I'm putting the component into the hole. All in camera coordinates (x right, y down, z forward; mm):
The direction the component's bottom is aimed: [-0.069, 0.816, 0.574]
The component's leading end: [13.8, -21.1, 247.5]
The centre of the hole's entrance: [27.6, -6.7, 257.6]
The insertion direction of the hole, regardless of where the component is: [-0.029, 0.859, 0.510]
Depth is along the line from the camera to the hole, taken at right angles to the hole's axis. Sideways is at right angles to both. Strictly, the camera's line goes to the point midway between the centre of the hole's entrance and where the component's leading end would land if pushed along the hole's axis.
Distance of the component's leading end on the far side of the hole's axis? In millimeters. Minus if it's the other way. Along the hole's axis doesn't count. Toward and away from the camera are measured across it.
-2.9
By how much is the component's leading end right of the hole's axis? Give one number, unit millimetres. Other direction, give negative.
-14.1
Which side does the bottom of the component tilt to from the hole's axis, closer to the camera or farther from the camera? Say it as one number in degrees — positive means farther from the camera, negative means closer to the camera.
4
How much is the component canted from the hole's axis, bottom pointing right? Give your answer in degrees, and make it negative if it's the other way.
-3
